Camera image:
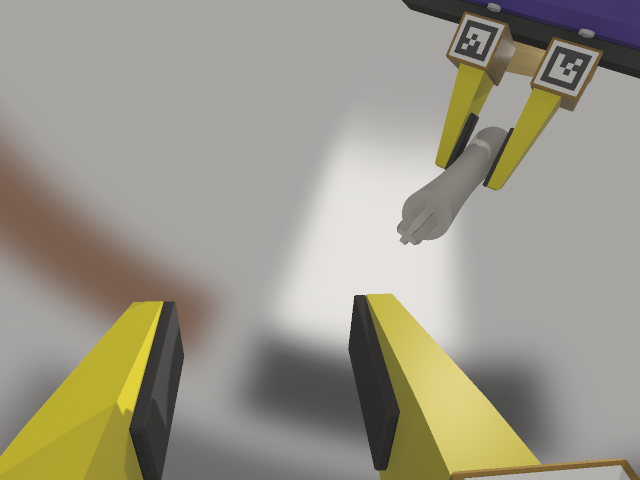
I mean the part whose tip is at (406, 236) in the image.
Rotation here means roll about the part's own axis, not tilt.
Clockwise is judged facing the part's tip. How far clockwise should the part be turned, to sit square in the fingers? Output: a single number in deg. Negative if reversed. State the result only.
-14
